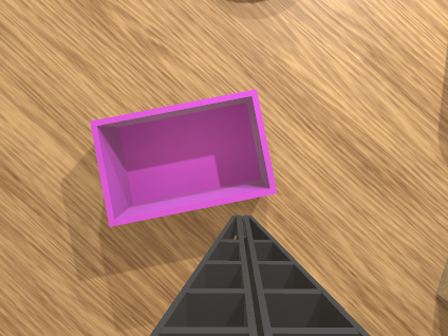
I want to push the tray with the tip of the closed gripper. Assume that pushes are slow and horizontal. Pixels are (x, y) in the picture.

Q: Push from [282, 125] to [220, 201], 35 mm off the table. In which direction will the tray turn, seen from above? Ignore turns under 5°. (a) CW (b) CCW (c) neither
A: a
